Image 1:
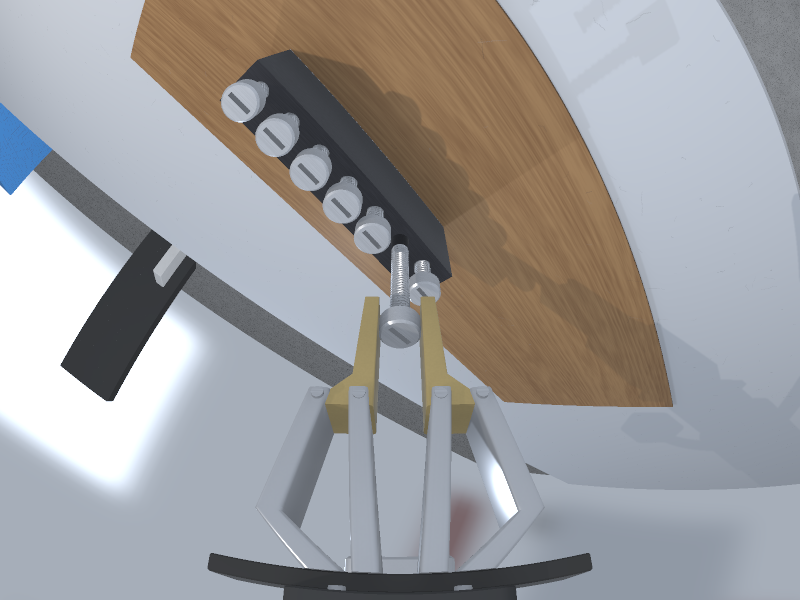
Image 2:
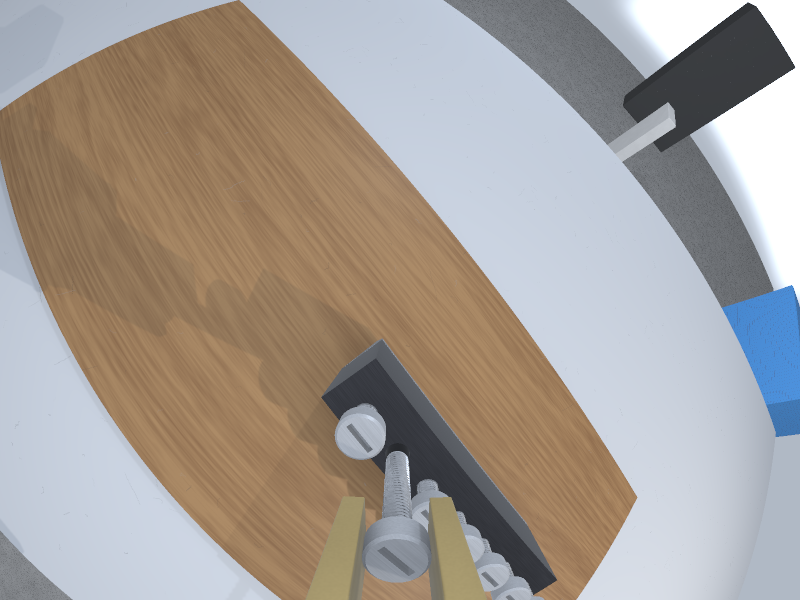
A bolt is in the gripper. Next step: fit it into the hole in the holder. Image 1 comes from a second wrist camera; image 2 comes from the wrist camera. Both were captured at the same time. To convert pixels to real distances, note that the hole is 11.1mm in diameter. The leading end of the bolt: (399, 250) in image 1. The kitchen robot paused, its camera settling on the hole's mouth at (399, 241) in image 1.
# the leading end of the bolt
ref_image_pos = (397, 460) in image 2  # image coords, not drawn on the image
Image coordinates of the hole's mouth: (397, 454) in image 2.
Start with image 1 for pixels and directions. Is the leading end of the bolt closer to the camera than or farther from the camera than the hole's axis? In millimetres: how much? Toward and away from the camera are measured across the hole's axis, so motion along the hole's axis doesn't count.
0.7 mm farther
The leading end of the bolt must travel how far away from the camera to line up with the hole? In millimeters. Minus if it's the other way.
-0.7
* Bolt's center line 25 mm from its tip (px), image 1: (399, 277)
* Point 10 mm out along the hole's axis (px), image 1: (399, 251)
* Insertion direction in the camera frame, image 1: [0.00, -0.67, 0.74]
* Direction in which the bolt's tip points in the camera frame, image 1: [0.00, -0.67, 0.74]
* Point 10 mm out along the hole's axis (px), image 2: (397, 463)
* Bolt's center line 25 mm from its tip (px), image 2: (397, 489)
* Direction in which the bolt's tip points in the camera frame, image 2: [0.00, -0.02, 1.00]
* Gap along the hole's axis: 8.2 mm
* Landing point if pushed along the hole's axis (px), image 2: (397, 452)
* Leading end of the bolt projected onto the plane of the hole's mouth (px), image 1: (399, 242)
